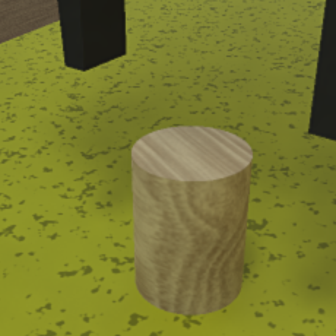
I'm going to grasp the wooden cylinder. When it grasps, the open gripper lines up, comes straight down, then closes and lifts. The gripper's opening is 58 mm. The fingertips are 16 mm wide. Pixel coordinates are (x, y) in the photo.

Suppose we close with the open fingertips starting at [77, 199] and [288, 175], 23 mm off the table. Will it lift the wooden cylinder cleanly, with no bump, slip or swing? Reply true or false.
true
